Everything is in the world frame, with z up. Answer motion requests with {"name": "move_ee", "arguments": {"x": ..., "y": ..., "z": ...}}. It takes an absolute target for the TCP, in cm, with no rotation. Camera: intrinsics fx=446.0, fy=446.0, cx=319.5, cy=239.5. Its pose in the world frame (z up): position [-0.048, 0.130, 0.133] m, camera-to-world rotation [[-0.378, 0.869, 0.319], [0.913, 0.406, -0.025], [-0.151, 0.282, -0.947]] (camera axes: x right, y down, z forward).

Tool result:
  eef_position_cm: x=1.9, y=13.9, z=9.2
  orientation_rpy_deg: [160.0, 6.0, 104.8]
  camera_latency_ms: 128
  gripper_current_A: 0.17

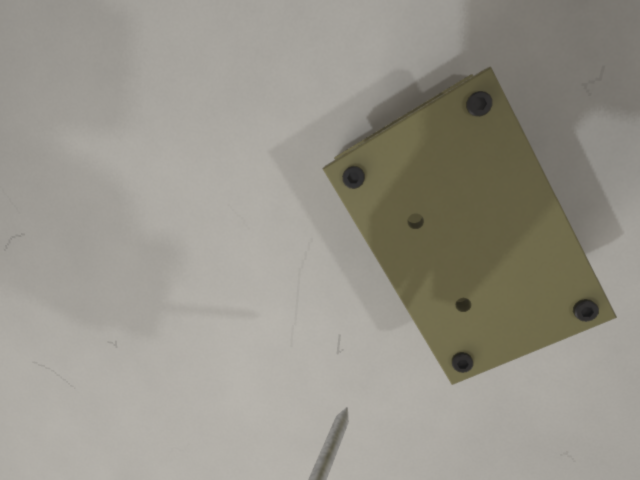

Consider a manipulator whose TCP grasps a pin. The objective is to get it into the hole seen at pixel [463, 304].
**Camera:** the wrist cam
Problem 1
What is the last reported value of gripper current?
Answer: 0.17 A
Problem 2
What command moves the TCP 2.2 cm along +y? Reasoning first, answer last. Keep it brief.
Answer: Now at x=1.9, y=13.9, z=9.2
Move by x=0.0, y=2.2, z=0.0
x: 1.9 + 0.0 = 1.9
y: 13.9 + 2.2 = 16.1
z: 9.2 + 0.0 = 9.2
So: {"name": "move_ee", "arguments": {"x": 1.9, "y": 16.1, "z": 9.2}}
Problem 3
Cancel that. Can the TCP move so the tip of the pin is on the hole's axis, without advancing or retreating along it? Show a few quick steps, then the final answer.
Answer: Now at x=1.9, y=13.9, z=9.2
Move by x=-2.9, y=1.7, z=0.0
x: 1.9 - 2.9 = -1.0
y: 13.9 + 1.7 = 15.6
z: 9.2 + 0.0 = 9.2
So: {"name": "move_ee", "arguments": {"x": -1.0, "y": 15.6, "z": 9.2}}
